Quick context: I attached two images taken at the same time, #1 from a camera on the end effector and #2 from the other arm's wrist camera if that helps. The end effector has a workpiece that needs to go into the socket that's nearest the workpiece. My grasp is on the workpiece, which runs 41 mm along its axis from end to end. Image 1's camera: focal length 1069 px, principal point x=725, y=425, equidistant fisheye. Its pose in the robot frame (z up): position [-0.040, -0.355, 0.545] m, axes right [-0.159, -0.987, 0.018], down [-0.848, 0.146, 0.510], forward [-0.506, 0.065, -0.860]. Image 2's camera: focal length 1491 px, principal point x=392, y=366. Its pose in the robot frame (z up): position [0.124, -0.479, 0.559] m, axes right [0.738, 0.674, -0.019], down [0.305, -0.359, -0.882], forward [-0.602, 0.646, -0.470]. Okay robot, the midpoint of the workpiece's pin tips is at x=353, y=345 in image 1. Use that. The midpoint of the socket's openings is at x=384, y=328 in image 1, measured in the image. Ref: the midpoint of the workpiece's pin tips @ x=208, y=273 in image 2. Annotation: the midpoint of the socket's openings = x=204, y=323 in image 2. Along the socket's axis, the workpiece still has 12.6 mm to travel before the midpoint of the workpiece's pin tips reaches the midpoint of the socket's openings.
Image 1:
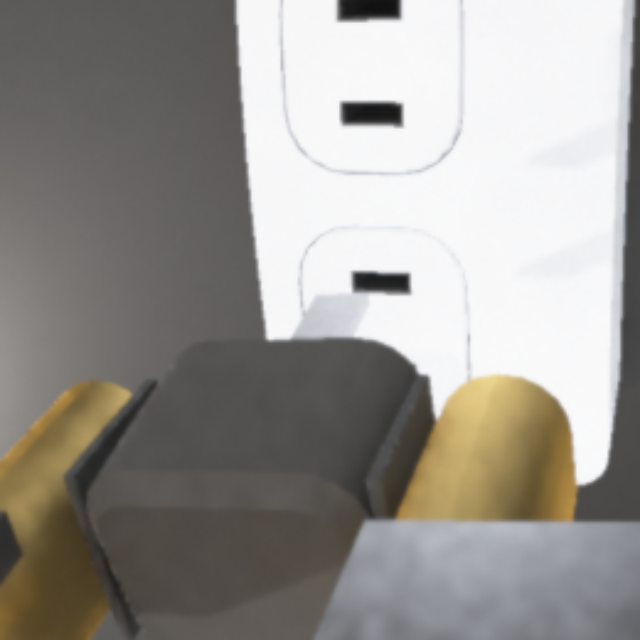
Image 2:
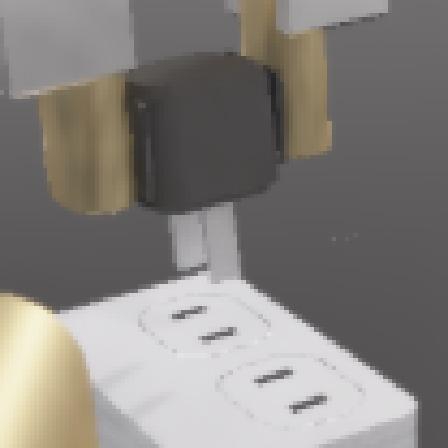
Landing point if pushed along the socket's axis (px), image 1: x=382, y=300
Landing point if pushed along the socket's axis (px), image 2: x=213, y=330
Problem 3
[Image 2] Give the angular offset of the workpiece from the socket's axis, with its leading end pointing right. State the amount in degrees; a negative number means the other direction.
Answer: 3
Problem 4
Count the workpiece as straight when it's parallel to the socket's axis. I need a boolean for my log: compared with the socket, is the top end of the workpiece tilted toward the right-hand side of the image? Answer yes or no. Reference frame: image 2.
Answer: no
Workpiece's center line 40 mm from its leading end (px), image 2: x=180, y=72
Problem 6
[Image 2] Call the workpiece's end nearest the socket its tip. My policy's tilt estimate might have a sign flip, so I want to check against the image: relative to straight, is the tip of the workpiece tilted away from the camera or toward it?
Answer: The tip is tilted toward the camera.
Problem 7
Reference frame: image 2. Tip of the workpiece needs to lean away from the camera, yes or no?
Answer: Yes
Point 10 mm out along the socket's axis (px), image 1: x=363, y=365
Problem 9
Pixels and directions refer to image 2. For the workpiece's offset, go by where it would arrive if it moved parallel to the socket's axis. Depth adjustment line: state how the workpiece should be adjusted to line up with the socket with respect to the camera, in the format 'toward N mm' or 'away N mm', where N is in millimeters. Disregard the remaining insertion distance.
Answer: away 3.5 mm
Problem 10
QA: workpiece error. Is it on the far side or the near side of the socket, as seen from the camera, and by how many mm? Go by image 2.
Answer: Near side, 3.5 mm
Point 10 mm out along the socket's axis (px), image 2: x=200, y=278
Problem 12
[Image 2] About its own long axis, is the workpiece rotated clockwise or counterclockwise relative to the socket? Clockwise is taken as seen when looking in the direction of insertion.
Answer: Counterclockwise
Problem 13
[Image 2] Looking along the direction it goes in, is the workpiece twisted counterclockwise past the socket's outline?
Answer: Yes.
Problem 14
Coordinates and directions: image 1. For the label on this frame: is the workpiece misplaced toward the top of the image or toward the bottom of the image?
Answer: Top
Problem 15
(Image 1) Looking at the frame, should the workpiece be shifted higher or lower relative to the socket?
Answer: Lower
